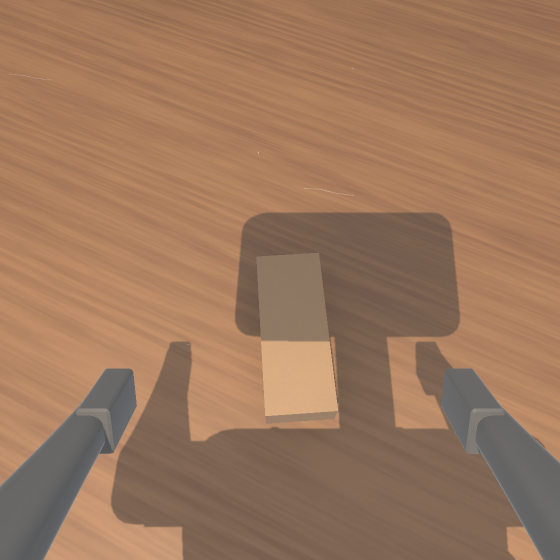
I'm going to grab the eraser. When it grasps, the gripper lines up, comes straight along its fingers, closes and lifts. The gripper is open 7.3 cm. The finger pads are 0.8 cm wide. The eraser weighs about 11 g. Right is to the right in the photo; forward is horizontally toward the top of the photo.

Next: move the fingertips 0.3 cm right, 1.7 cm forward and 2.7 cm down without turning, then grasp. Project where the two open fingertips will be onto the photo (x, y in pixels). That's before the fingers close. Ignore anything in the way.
(176, 354) and (417, 354)

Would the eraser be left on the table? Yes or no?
Yes

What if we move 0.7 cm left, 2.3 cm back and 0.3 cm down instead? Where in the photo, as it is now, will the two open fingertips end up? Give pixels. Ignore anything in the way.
(91, 495) and (420, 495)
